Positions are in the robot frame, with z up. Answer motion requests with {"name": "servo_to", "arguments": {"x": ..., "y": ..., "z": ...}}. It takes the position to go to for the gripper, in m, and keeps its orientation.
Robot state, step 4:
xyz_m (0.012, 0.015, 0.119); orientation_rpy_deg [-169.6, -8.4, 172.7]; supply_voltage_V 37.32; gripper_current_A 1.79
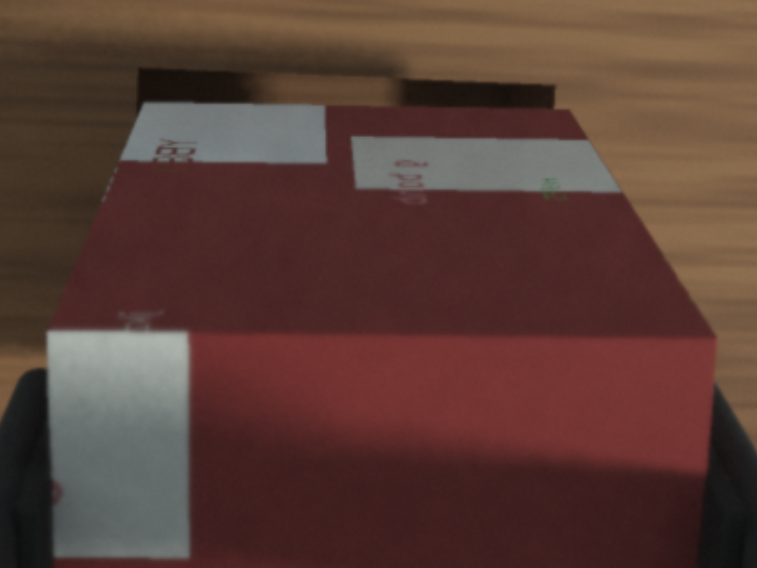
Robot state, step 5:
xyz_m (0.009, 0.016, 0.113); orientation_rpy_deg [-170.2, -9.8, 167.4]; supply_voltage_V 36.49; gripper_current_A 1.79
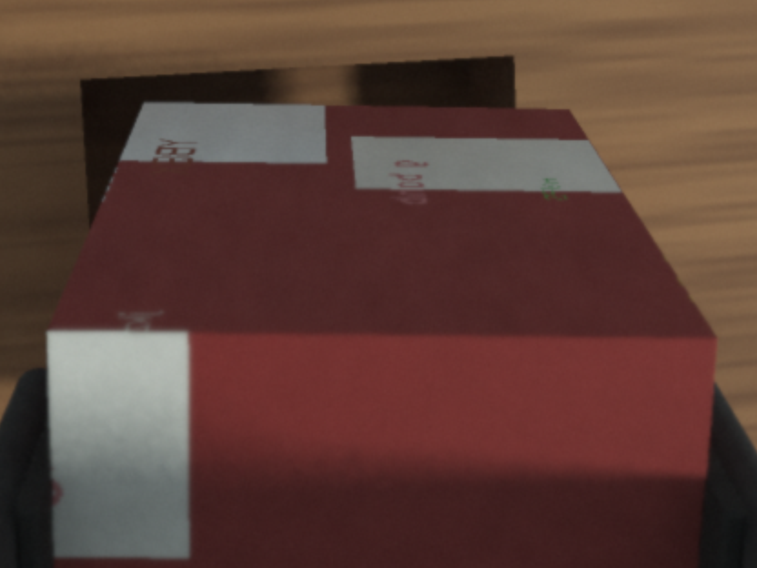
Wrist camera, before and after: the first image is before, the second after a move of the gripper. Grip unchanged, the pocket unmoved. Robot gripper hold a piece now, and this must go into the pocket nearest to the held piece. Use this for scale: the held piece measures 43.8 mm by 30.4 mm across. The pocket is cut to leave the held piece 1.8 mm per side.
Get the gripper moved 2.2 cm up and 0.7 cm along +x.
{"name": "servo_to", "arguments": {"x": 0.016, "y": 0.016, "z": 0.135}}
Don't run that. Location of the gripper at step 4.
(0.012, 0.015, 0.119)
